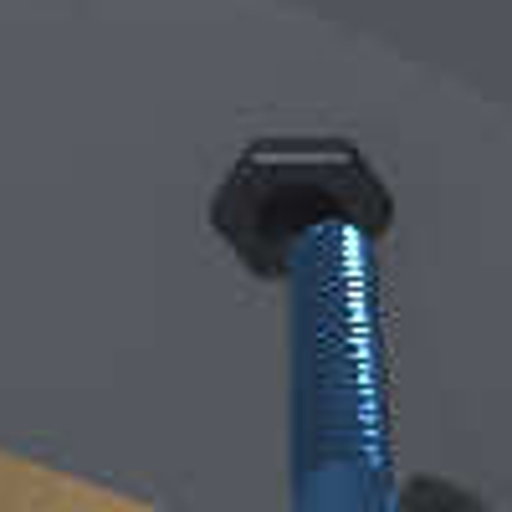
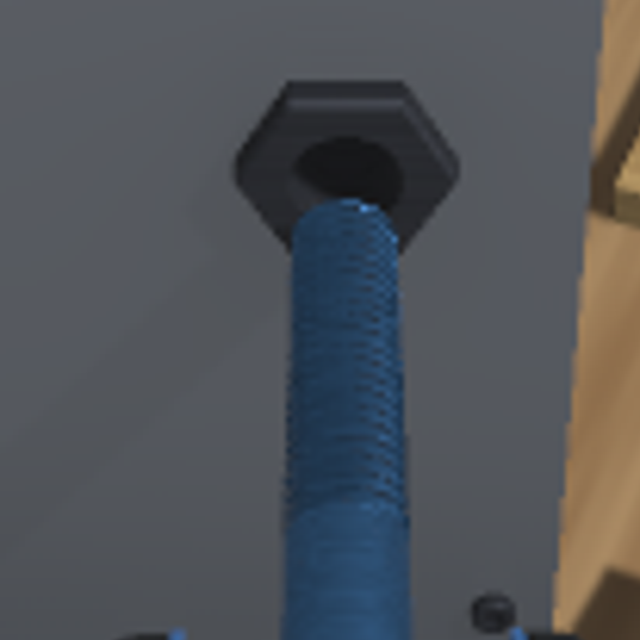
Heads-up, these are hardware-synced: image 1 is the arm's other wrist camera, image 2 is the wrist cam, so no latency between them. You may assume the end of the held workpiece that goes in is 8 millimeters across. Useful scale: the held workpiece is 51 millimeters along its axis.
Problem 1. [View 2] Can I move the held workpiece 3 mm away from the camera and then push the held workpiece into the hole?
Not yet. That move goes the wrong way. Tilt the held workpiece's tail end 2° toward the camera, pivoting on its leading end. Move the held workpiece 3 mm toward the camera. Then guide it straight in.
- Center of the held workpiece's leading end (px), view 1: x=332, y=252
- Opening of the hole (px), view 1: x=301, y=221
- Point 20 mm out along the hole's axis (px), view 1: x=296, y=392
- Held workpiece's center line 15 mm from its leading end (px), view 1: x=337, y=382
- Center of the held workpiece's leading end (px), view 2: x=343, y=236
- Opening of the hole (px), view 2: x=346, y=183
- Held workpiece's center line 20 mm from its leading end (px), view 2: x=345, y=459
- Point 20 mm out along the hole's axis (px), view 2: x=347, y=388
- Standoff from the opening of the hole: 2 mm
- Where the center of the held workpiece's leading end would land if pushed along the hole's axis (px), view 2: x=343, y=217
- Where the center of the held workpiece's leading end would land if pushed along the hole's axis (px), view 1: x=332, y=236
